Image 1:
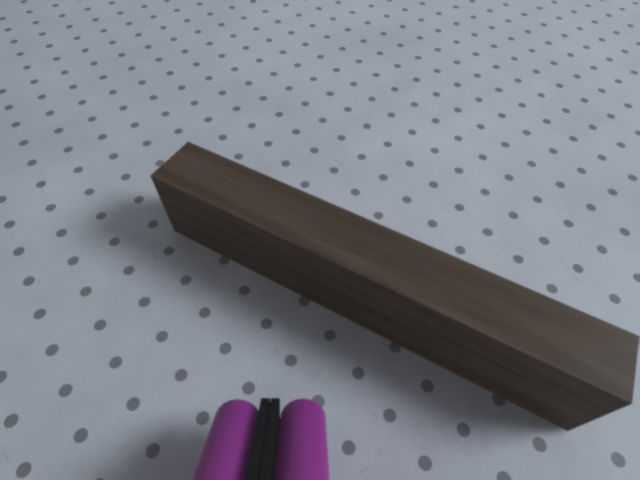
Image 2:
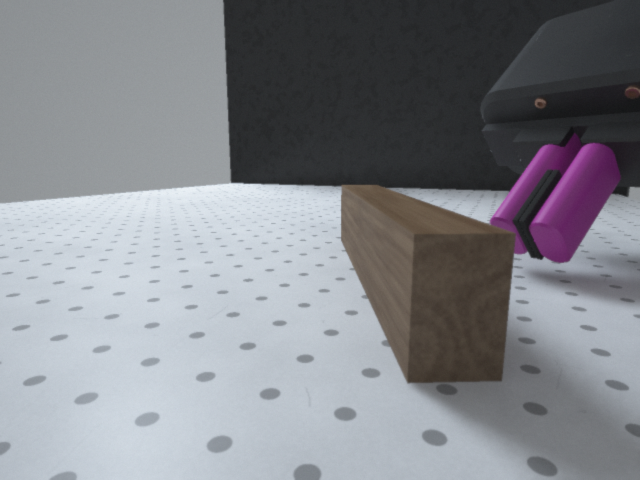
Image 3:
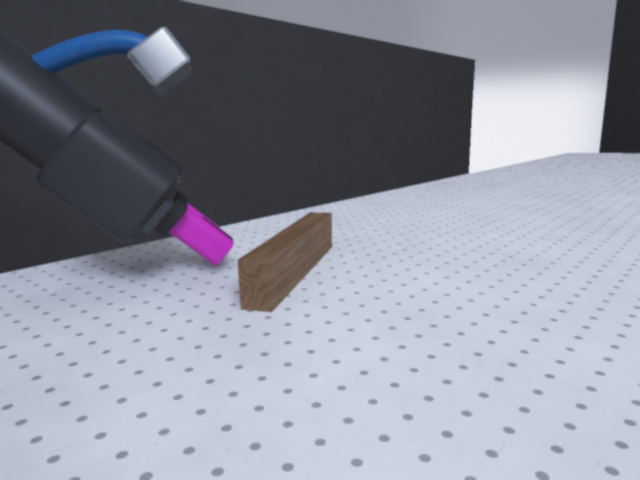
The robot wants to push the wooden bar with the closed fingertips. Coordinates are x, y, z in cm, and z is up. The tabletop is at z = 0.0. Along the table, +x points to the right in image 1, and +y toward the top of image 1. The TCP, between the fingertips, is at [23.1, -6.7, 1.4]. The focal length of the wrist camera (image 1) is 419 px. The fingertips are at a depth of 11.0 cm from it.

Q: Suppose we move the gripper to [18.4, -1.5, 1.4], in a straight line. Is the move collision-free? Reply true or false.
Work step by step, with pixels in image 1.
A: Path of the gripper's tip: [271, 435] to [140, 265]
Height above the table: 1.4 cm to 1.4 cm
Nothing is in the way.
Answer: true
